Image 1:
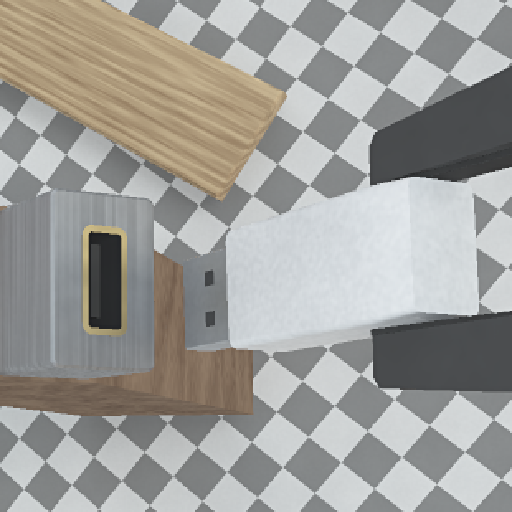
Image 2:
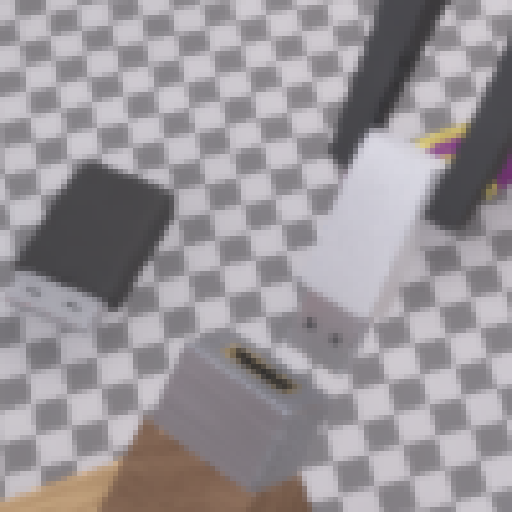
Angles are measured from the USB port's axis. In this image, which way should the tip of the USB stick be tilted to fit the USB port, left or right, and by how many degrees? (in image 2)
Left, 2 degrees

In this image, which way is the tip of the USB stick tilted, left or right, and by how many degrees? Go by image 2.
Right, 2 degrees

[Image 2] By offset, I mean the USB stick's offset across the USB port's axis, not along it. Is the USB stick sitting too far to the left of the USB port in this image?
No

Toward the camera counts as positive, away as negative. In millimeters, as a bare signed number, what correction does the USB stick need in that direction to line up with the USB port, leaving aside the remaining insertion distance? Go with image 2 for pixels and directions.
11.1

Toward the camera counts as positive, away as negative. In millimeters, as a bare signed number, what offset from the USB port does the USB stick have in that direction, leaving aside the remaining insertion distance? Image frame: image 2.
-11.1
